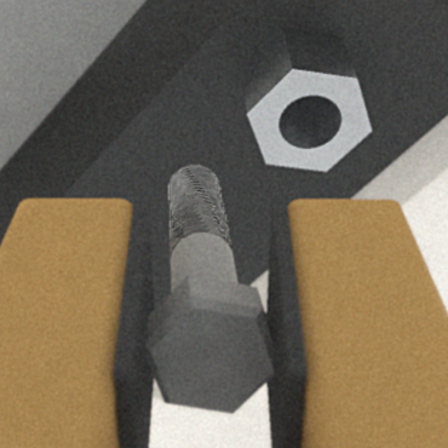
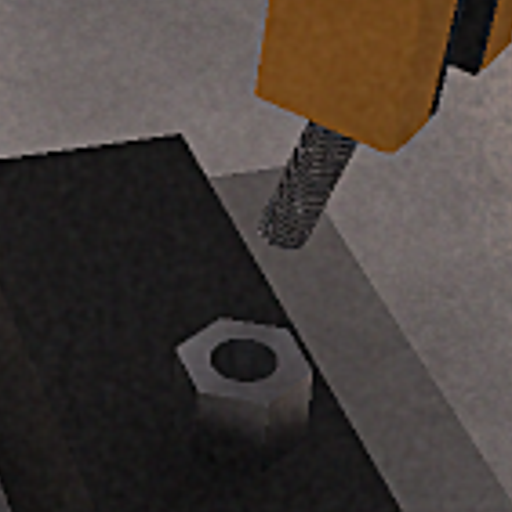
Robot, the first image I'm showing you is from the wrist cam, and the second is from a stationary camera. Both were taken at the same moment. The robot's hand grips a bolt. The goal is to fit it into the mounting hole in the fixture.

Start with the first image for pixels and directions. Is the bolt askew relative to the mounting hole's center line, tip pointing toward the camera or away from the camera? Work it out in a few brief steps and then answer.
If it were straight, the bolt would be seen about 37° from end-on
It's seen about 20° from end-on
Its tail end leans 37 - 20 = 17° toward the camera, so its tip points away from the camera
Answer: away
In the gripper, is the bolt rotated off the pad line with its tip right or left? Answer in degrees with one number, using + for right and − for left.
-3
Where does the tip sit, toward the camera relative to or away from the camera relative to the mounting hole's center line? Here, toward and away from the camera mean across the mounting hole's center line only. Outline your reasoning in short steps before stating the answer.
The first image: tip at [194, 188], mounting hole at [310, 122]
The second image: tip at [282, 232], mounting hole at [244, 359]
Let g be the gap along the axis, d the offset away from the first image's camera, and s the offset to the right in the first image
s ≈ -14.4 mm
In the first image it looks 3.9 mm out along the axis: 0.56 g + 0.82 d + 0.1 s = 3.9
In the second image it looks 3.0 mm across the axis (right is positive): -0.95 d - 0.3 s = 3.0
Solving: g = 7.5 mm, d = 1.4 mm
Answer: away
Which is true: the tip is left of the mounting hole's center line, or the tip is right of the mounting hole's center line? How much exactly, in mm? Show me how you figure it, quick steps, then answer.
Tip at [194, 188], mounting hole at [310, 122]
Gap along the axis ≈ 7.5 mm
Pushed straight in, it lands at [191, 150]
Its miss has a component of 121.2 px left
Scale that way ≈ 8.4 px/mm
Offset = 121.2 / 8.4 = 14.4 mm
Answer: left, 14.4 mm
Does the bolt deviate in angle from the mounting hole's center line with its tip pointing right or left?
left
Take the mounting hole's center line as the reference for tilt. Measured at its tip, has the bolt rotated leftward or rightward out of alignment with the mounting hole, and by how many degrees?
Leftward, 3°
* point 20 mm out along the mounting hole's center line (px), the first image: [337, 230]
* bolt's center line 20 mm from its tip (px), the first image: [202, 261]
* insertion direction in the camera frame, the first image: [-0.06, -0.64, 0.77]
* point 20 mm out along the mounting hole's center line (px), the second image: [257, 213]
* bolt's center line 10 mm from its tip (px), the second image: [312, 172]
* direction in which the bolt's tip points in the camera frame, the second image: [-0.33, 0.68, 0.66]
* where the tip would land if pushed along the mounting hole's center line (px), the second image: [277, 284]
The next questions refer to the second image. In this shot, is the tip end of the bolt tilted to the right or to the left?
It's tilted to the left.
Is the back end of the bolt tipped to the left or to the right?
right
